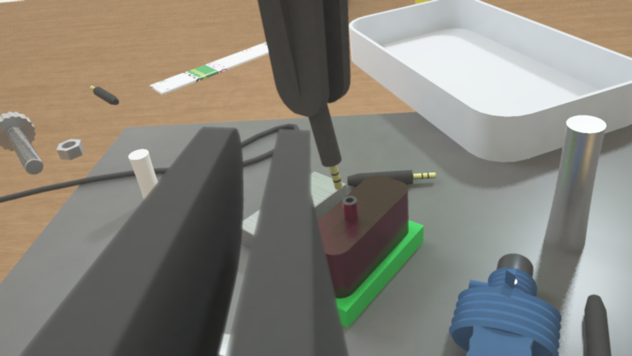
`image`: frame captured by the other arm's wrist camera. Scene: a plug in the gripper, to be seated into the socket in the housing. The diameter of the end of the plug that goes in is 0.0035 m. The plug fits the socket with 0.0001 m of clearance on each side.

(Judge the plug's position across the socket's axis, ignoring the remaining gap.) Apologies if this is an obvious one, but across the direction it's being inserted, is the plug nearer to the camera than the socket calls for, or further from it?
nearer

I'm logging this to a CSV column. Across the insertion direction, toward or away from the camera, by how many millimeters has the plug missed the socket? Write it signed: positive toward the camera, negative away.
8.9

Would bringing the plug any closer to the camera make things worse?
Yes

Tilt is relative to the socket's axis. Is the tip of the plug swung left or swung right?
It's swung right.

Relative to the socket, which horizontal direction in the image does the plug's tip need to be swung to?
Left

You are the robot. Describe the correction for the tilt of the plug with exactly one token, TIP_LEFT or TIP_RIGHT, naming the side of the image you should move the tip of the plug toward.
TIP_LEFT

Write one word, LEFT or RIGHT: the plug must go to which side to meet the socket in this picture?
RIGHT
